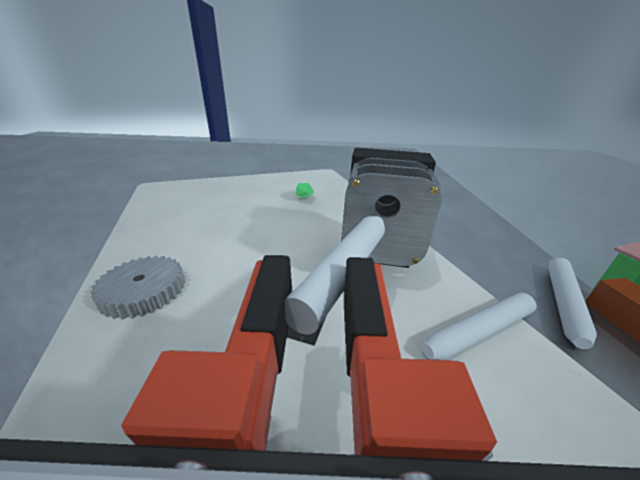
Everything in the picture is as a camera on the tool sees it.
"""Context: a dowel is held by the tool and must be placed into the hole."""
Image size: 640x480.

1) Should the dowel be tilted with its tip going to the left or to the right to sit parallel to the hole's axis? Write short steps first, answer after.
Tip at x=376, y=223
50 mm back along its center line: x=340, y=266
If it were straight, that would be at x=375, y=280
The difference has a component of 34.3 px to the left
At about 2.53 px/mm, that's 34.3 / 2.53 = 13.6 mm
Its back end leans asin(13.6 / 50) = 16° that way, so its tip points to the right
Answer: Left
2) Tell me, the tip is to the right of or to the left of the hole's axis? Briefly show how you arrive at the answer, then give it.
Tip at x=376, y=223, hole at x=387, y=206
Gap along the axis ≈ 7.9 mm
Pushed straight in, it lands at x=376, y=216
Its miss has a component of 11.1 px to the left
Scale that way ≈ 1.82 px/mm
Offset = 11.1 / 1.82 = 6.1 mm
Answer: Left
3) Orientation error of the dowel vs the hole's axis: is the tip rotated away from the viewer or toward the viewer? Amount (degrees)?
7° away
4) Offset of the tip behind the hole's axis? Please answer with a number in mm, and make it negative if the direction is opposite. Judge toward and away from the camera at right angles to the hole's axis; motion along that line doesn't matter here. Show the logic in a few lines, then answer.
Tip at x=376, y=223, hole at x=387, y=206
Gap along the axis ≈ 7.9 mm
Pushed straight in, it lands at x=376, y=216
Its miss has a component of 9.4 px away from the viewer
Scale that way ≈ 1.61 px/mm
Offset = 9.4 / 1.61 = 5.8 mm
Answer: 5.8
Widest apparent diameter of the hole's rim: 26 px
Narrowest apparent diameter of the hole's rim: 23 px
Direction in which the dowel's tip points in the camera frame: [0.45, -0.40, 0.80]
